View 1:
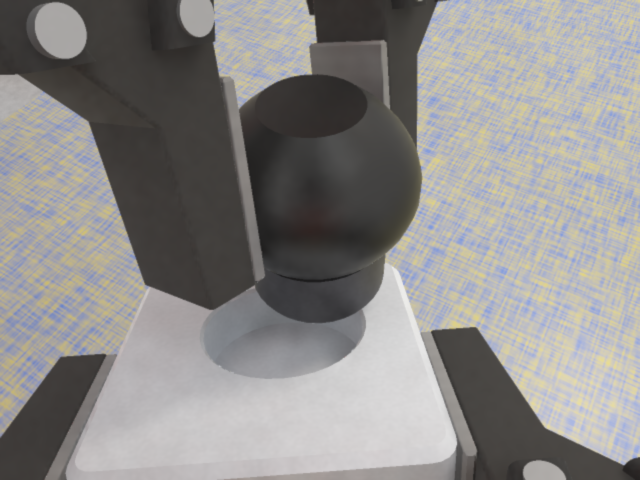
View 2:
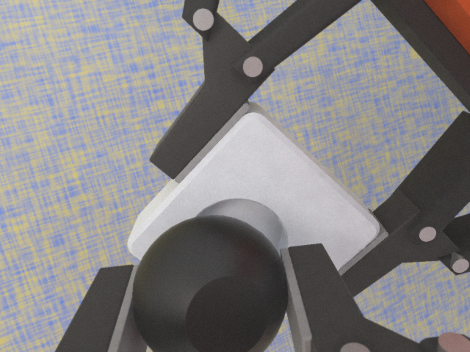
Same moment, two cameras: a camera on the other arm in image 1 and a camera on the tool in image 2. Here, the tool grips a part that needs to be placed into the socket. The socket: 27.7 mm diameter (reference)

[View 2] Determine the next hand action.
Swing the part's back end 13° left and 17° farther from the camera, pivoting on its leading end. Shift the part 11 mm right and 3 mm closer to the camera. Then push it straight in.
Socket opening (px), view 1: (283, 324)
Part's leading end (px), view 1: (318, 272)
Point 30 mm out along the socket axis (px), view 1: (266, 158)
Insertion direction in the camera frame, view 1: [0.06, 0.90, 0.44]
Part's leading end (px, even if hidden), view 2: (194, 263)
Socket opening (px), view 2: (236, 246)
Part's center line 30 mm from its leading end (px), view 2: (219, 305)
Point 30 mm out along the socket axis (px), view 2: (241, 319)
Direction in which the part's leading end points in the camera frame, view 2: [-0.27, -0.07, 0.96]
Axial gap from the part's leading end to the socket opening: 5 mm
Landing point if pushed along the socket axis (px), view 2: (195, 254)
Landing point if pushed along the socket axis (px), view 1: (319, 293)
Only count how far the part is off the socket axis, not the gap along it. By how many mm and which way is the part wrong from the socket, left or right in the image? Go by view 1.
7 mm right
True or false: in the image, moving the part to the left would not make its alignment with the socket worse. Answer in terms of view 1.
True
